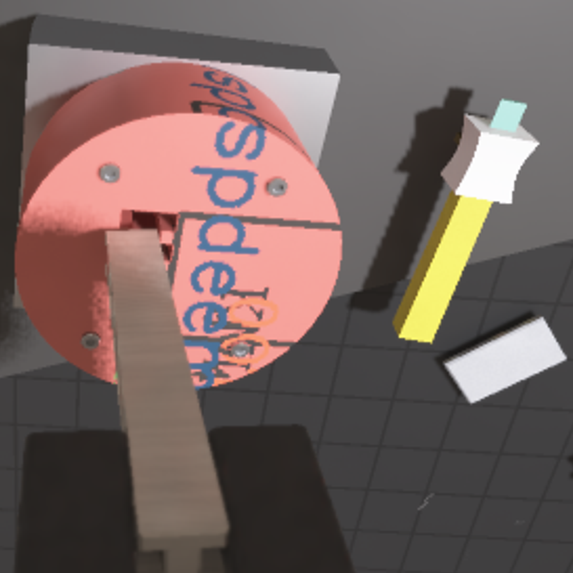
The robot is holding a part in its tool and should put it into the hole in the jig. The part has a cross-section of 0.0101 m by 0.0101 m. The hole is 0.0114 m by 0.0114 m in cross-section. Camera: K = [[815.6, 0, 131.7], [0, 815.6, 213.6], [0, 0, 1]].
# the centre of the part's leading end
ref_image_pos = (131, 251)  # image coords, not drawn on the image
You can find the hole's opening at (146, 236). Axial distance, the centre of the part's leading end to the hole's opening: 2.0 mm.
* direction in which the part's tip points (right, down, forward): [-0.08, -0.41, 0.91]
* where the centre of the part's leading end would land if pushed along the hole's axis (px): (130, 246)

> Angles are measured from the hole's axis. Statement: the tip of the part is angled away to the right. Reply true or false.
false

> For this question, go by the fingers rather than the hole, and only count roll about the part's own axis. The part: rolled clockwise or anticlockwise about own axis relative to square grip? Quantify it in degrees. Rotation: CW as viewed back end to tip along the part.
0 degrees

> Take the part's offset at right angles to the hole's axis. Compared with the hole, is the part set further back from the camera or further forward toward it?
Further back

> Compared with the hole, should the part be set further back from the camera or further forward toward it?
Further forward

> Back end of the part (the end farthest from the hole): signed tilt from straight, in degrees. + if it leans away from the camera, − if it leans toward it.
-5°

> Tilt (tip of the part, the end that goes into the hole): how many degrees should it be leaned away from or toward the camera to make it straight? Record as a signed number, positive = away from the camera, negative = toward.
-5°

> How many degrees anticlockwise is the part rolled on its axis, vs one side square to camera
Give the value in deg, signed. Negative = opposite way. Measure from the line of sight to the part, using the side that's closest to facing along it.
-9

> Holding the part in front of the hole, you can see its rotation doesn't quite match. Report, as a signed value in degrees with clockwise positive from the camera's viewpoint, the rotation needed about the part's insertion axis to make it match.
+6 degrees
